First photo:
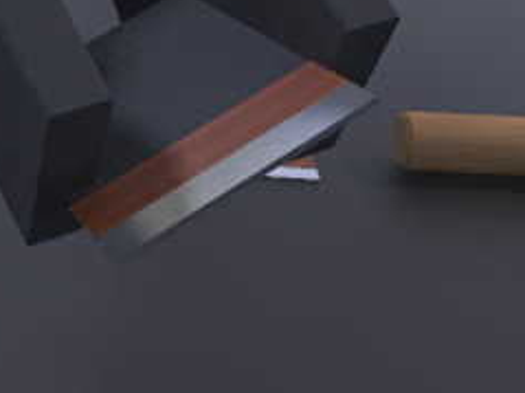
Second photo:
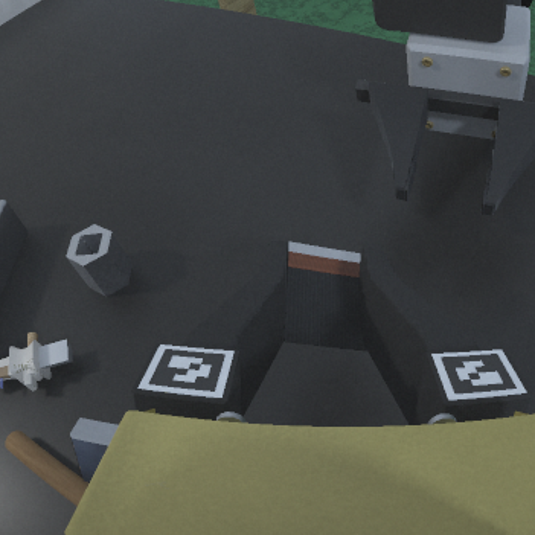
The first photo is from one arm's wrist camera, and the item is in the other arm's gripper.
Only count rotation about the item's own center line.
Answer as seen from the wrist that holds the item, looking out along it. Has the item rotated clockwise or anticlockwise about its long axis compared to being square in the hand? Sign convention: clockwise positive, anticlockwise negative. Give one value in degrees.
15
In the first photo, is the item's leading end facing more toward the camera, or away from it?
Toward
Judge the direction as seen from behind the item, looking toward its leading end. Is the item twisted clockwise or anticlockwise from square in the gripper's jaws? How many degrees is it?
Clockwise, 15°
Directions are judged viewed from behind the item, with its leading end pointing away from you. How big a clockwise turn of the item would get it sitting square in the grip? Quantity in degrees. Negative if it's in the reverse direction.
-15
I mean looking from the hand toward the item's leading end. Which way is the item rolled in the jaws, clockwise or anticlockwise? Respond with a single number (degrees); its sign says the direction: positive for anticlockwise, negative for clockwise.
-15
